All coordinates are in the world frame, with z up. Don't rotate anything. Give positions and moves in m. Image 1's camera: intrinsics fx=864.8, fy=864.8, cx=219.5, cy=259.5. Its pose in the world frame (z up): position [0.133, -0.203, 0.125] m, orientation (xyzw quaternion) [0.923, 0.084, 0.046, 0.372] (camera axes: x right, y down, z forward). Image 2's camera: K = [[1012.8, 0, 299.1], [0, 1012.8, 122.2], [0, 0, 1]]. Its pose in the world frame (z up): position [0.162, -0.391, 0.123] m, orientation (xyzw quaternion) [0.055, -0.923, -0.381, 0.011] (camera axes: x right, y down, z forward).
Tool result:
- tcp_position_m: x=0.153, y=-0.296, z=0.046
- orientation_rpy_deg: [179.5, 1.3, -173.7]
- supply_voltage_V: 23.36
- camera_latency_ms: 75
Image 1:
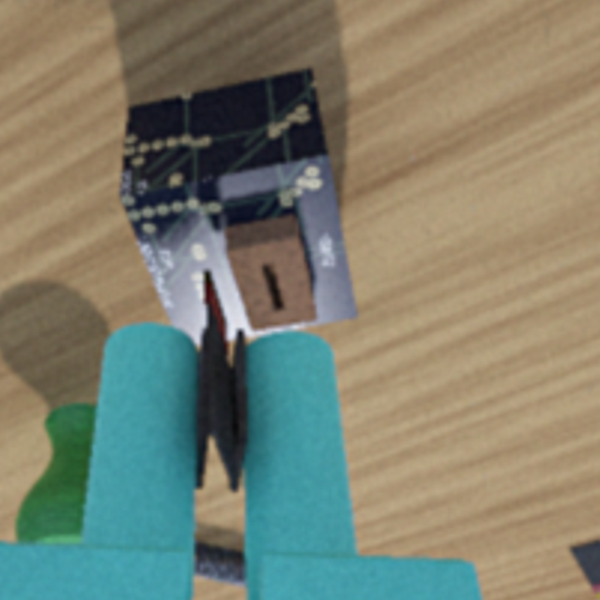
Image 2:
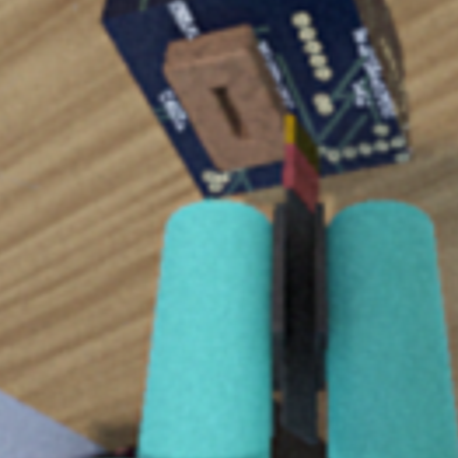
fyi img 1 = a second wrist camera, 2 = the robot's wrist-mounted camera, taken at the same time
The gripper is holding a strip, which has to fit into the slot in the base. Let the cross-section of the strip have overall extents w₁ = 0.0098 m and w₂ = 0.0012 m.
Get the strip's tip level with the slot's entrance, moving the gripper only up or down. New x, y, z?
x=0.153, y=-0.296, z=0.043
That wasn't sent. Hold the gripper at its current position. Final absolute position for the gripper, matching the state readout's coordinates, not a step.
x=0.153, y=-0.296, z=0.046
